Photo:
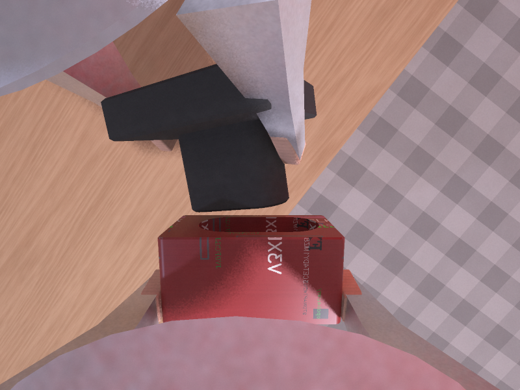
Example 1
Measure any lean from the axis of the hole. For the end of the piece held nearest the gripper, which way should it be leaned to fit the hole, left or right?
right
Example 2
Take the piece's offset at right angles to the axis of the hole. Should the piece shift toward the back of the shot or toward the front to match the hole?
Toward the front
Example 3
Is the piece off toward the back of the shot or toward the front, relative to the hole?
Toward the back
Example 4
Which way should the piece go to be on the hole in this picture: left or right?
right
